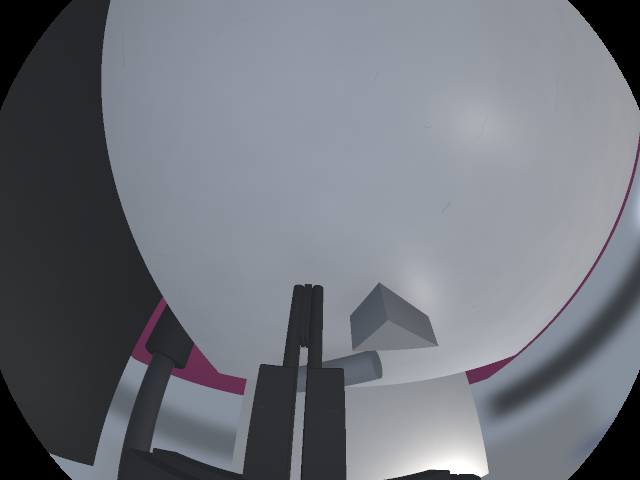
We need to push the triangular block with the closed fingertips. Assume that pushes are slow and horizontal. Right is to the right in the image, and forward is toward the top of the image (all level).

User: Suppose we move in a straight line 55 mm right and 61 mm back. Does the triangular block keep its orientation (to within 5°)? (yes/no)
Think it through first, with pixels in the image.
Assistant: The push goes from [308, 290] to [370, 333].
In the image, it goes mostly right.
The center of mass is at [392, 323].
The push's line passes below the center of mass.
Pushing right, below the center of mass, turns it counterclockwise.
Answer: no

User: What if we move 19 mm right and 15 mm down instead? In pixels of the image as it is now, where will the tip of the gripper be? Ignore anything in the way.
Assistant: [335, 276]

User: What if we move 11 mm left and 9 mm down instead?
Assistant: [294, 281]

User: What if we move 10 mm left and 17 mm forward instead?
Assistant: [292, 272]

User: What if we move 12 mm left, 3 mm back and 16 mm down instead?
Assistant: [294, 277]
